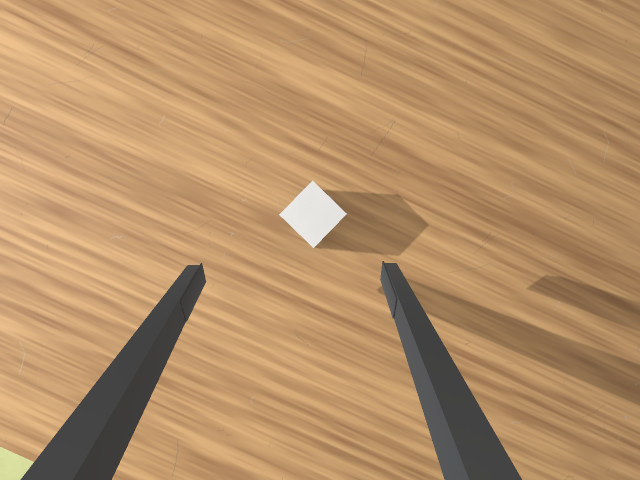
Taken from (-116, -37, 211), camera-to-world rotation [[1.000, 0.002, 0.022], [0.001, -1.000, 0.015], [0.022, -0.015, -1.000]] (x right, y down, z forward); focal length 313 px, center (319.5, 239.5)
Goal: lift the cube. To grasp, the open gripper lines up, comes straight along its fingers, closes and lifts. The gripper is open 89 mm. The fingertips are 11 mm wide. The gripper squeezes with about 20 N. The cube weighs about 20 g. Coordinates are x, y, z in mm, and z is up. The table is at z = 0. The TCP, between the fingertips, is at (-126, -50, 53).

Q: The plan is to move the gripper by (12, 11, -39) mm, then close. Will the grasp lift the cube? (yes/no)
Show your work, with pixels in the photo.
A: Open fingertips: (244, 249) and (385, 248)
Their height above the table: 14 mm
Way in: clear.
The fingers overlap it by 8 mm from their tips.
They only catch its edge, so the first finger pushes it aside.
Answer: no
